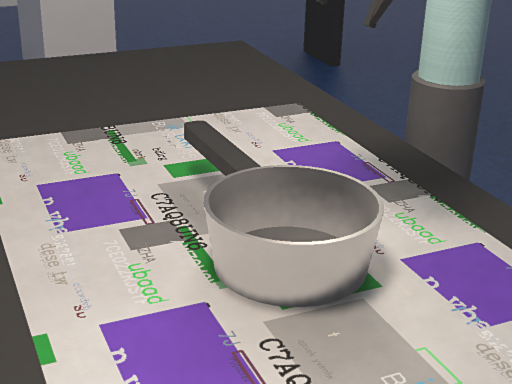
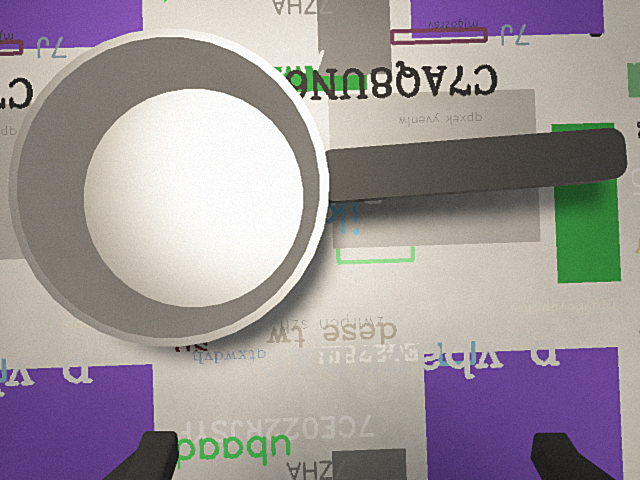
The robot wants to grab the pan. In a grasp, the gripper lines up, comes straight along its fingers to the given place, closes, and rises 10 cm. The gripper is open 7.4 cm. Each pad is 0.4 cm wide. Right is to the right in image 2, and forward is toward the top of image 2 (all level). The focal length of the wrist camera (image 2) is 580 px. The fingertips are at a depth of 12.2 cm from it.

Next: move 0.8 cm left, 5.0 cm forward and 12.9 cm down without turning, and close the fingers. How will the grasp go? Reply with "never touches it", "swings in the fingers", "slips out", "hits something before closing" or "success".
swings in the fingers

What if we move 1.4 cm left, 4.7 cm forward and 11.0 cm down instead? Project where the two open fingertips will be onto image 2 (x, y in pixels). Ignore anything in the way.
(207, 235) and (392, 236)

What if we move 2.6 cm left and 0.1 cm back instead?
(54, 450) and (409, 451)
